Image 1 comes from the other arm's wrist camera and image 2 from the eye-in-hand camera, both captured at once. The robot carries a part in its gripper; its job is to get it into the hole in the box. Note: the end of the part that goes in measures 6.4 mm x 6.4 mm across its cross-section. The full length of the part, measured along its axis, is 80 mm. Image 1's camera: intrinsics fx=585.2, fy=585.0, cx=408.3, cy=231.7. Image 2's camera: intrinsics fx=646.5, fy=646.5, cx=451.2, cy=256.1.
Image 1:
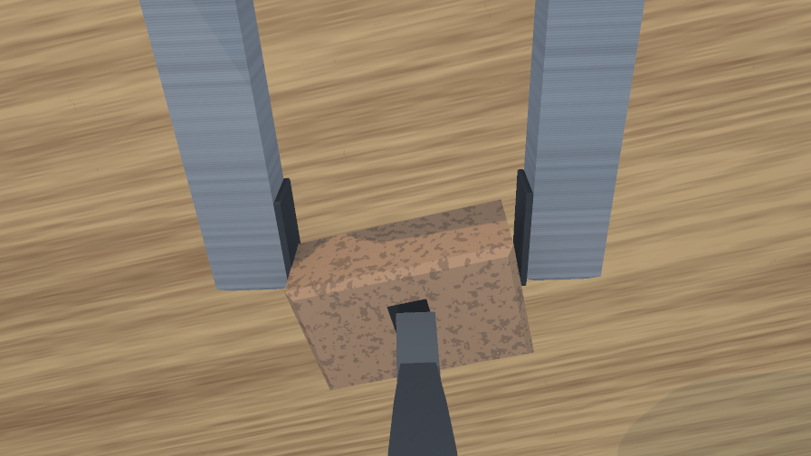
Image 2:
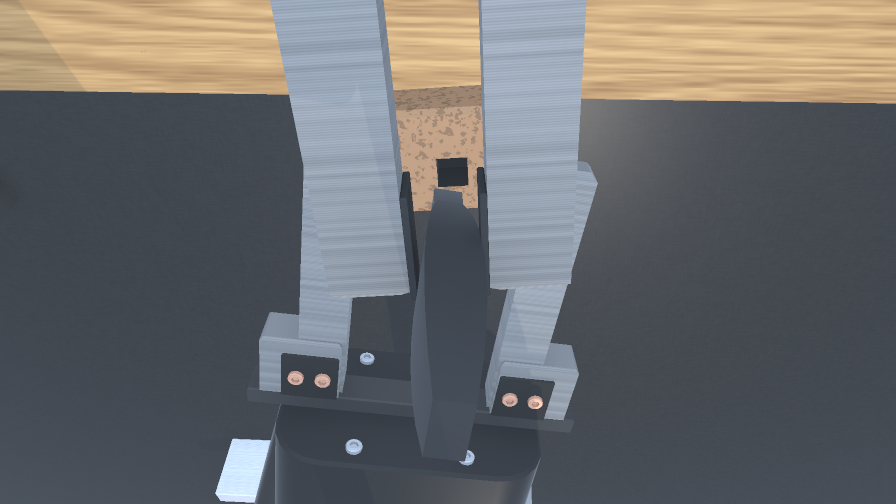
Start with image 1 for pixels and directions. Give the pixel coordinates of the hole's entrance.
[411, 317]
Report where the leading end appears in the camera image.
[416, 324]
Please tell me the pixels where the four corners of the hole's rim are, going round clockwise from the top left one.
[386, 306], [426, 298], [435, 328], [397, 336]
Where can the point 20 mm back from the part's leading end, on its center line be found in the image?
[421, 433]
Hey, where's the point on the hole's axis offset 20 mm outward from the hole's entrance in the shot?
[412, 405]
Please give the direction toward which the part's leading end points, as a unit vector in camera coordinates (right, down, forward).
[-0.03, -0.64, 0.77]
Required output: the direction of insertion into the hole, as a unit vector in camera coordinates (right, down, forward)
[0.00, -0.54, 0.84]
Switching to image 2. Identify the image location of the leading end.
[446, 202]
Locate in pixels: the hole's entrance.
[452, 172]
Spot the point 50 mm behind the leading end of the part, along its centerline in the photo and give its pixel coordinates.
[447, 308]
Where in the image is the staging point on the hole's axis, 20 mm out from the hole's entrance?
[453, 211]
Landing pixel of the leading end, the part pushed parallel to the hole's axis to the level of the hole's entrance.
[446, 189]
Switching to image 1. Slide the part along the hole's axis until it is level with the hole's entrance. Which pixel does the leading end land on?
[415, 297]
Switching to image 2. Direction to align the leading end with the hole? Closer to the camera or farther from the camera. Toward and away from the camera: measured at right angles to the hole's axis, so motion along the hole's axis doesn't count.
closer
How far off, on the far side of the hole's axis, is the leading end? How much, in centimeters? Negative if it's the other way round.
0.44
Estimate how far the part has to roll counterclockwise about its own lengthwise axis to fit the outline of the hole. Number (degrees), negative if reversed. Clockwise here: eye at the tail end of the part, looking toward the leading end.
12
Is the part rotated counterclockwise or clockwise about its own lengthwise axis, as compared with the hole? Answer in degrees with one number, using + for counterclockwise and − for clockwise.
-12
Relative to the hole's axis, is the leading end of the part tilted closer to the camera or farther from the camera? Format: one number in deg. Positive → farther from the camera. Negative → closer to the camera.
7
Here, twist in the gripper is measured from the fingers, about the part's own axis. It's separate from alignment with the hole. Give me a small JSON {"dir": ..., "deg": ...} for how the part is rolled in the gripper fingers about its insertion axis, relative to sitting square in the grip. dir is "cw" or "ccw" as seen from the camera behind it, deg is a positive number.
{"dir": "cw", "deg": 12}
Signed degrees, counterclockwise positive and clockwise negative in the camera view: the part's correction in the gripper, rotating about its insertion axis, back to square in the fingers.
12°
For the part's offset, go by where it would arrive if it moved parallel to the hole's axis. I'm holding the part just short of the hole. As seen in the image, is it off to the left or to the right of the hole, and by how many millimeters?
To the left, 1.6 mm
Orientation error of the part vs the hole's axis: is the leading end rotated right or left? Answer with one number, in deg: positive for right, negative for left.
0
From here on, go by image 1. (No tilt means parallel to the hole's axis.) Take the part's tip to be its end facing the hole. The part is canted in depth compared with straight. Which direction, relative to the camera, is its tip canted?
Toward the camera
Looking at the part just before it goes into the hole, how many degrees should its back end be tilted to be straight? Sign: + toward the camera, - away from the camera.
+7°
